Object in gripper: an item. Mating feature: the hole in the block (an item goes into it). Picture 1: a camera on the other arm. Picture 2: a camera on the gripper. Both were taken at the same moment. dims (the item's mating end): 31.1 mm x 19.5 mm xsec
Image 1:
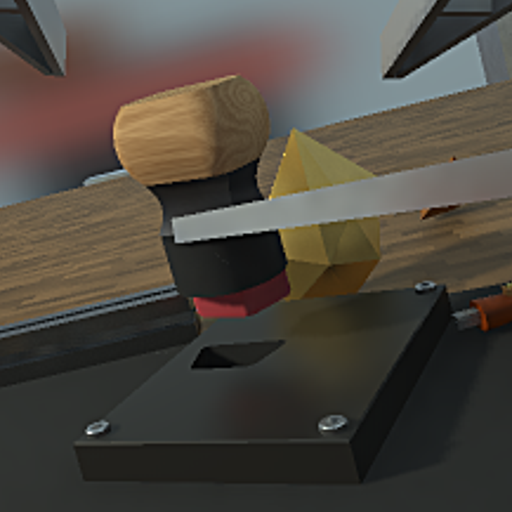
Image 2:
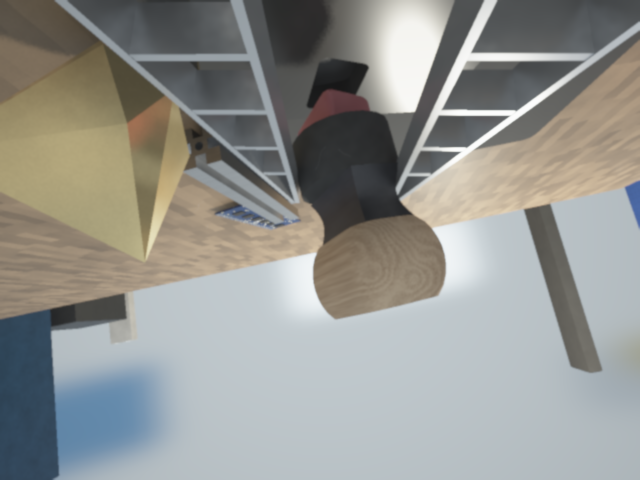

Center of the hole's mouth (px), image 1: [233, 355]
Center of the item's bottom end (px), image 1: [239, 304]
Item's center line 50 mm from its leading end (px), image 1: [198, 158]
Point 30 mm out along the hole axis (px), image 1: [209, 267]
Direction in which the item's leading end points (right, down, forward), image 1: [0.27, 0.95, 0.14]
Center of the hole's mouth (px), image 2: [337, 84]
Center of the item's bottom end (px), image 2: [332, 114]
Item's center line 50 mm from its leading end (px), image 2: [366, 244]
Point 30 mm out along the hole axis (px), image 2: [352, 156]
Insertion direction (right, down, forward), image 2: [-0.19, -0.96, 0.19]
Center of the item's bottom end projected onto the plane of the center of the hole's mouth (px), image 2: [324, 79]
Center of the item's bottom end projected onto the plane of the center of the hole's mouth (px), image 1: [251, 347]

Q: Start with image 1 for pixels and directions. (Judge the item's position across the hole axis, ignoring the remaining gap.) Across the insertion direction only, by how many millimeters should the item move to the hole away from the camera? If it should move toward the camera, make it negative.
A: -3 mm

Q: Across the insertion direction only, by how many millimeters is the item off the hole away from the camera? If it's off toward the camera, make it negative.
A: +3 mm

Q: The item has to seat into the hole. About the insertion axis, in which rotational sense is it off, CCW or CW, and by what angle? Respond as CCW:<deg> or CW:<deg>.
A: CW:11

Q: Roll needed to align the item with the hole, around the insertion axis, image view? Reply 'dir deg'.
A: ccw 11

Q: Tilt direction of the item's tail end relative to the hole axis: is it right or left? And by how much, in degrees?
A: Left, 1°

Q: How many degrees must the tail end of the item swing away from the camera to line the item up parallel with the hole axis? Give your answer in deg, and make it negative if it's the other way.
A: 2
